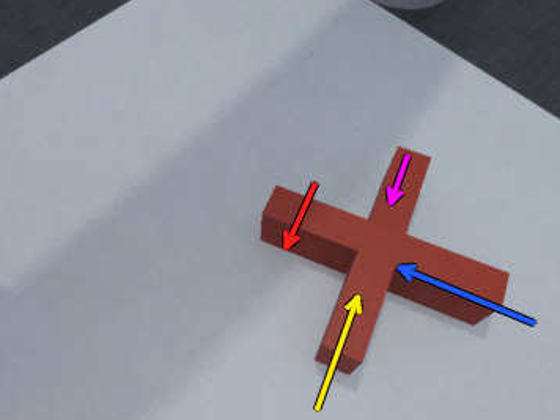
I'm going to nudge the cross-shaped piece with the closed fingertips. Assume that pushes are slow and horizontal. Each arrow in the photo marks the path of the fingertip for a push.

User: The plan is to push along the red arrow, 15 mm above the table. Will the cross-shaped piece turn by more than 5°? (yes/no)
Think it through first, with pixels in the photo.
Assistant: The push goes from (314, 184) to (286, 246).
In the photo, it goes mostly down.
The center of mass is at (374, 255).
The push's line passes left of the center of mass.
Pushing down, left of the center of mass, turns it counterclockwise.
Answer: yes
